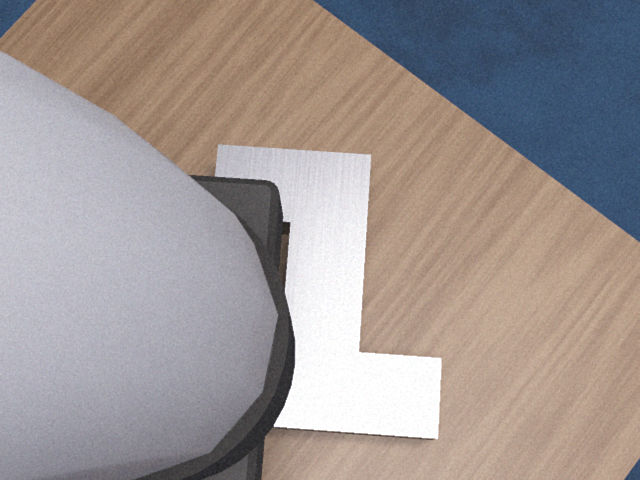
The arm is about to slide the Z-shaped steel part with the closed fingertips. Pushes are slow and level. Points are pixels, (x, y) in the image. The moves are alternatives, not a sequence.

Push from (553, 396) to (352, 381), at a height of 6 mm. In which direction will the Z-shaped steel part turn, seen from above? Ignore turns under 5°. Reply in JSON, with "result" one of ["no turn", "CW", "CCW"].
{"result": "CW"}

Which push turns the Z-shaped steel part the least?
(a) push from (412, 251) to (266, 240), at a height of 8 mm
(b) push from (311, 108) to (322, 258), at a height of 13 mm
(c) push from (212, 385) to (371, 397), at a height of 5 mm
(b)

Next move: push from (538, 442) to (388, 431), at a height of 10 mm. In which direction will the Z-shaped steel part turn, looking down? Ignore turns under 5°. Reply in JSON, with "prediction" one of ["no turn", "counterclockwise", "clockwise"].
{"prediction": "clockwise"}

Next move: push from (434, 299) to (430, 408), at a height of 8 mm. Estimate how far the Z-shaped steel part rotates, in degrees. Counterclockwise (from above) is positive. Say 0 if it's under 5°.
-19
